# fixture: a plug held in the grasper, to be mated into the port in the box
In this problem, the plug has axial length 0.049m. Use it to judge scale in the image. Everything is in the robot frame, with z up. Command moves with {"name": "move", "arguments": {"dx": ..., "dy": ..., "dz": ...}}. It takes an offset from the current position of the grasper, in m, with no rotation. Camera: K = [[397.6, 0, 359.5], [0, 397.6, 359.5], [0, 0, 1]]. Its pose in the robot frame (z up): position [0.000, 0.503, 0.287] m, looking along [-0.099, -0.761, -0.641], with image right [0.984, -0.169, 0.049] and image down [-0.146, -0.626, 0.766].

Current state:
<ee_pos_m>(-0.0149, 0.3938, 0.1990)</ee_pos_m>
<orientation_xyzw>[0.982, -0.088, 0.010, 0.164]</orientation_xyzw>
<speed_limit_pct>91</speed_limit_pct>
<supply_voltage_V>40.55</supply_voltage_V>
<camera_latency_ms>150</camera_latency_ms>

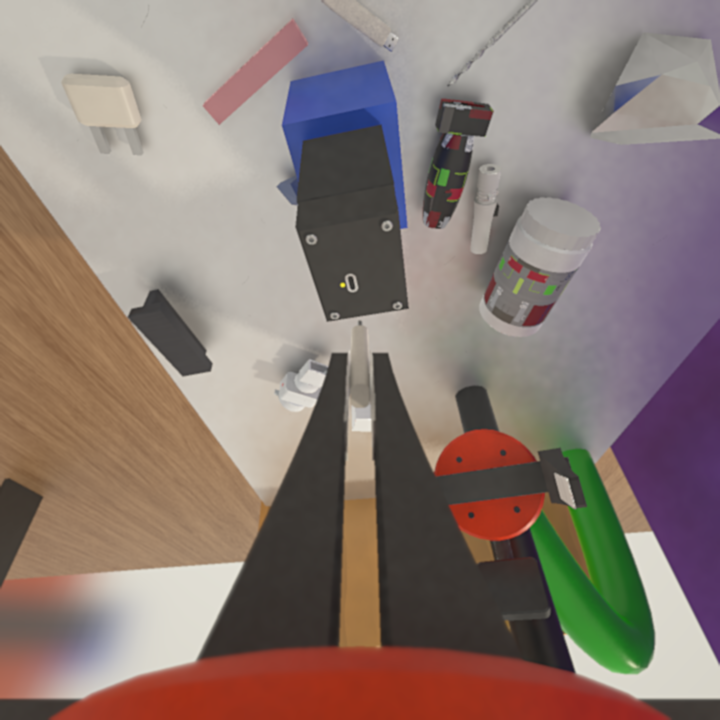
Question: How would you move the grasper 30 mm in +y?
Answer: {"name": "move", "arguments": {"dx": 0.0000, "dy": 0.0300, "dz": 0.0000}}
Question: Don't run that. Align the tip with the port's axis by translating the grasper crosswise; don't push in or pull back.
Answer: {"name": "move", "arguments": {"dx": -0.0019, "dy": 0.0045, "dz": 0.0000}}
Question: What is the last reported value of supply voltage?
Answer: 40.55 V
